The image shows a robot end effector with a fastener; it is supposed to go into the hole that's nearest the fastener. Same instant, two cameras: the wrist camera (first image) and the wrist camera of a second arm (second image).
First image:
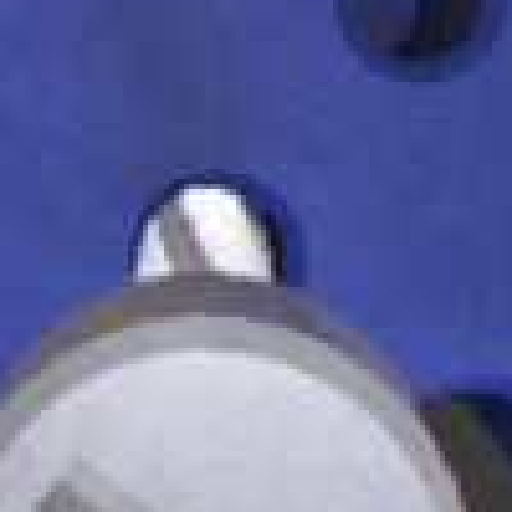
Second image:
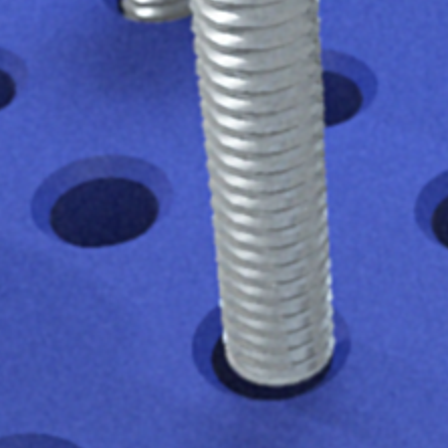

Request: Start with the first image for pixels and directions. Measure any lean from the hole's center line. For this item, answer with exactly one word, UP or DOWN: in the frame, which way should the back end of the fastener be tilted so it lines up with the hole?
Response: UP
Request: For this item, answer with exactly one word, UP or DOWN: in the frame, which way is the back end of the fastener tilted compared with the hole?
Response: DOWN
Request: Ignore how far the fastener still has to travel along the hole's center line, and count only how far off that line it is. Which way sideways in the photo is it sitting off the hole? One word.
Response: left
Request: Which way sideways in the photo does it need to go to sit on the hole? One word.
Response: right
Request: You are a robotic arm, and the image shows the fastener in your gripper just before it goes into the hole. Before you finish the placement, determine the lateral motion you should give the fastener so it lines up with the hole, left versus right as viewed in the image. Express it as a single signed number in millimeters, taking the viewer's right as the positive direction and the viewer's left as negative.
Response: +1.3 mm
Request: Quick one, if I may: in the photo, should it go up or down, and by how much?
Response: Down, 1.3 mm
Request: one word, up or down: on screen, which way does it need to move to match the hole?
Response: down
